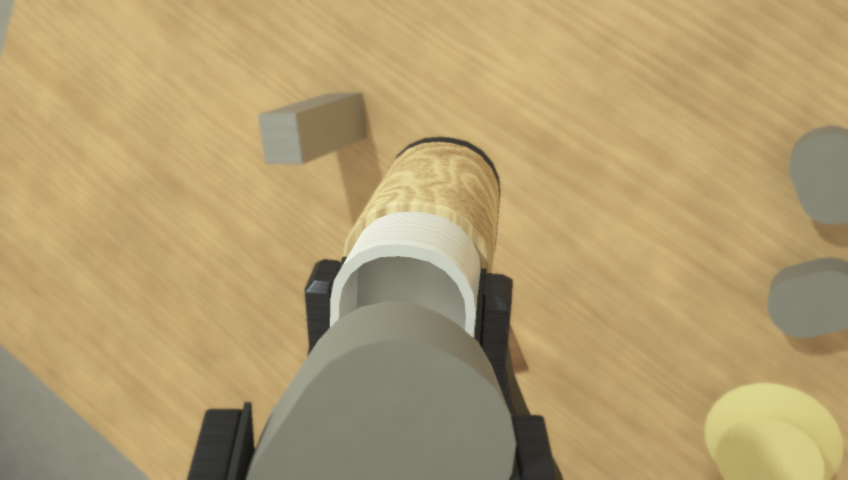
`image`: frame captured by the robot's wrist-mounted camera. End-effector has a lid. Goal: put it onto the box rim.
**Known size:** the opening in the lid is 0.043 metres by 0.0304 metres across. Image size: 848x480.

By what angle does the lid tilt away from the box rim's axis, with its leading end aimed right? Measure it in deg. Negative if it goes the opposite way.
-7
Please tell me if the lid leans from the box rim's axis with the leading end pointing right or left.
Left
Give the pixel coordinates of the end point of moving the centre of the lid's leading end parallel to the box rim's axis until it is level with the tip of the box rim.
(400, 349)
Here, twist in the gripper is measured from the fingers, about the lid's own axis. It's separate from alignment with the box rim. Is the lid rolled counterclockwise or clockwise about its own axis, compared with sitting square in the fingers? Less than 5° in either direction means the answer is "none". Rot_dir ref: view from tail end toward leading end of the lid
Clockwise
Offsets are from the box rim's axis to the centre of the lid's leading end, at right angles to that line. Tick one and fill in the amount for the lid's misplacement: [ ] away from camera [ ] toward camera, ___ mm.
Away from camera, 2.1 mm
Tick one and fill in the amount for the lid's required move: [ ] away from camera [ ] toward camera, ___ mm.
Toward camera, 2.1 mm
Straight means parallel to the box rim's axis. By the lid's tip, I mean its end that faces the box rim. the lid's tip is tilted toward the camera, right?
no
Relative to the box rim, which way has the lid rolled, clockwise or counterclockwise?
Clockwise
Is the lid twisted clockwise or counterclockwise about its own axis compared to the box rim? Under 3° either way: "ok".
Clockwise
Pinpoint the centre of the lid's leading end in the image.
(376, 425)
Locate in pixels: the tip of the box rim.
(400, 340)
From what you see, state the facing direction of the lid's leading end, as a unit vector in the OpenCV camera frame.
[-0.05, -0.19, 0.98]
